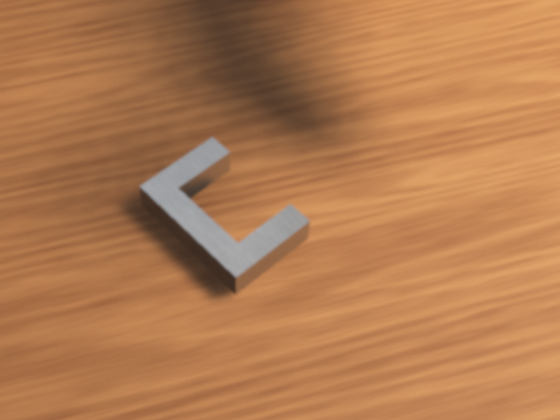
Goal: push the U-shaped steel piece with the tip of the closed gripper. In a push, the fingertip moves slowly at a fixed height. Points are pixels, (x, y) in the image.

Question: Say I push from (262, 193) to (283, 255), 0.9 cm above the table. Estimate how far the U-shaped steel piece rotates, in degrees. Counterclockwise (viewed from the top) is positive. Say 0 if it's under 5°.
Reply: -34

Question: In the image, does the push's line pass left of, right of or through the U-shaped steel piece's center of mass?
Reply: Right of it

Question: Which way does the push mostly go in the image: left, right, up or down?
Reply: down
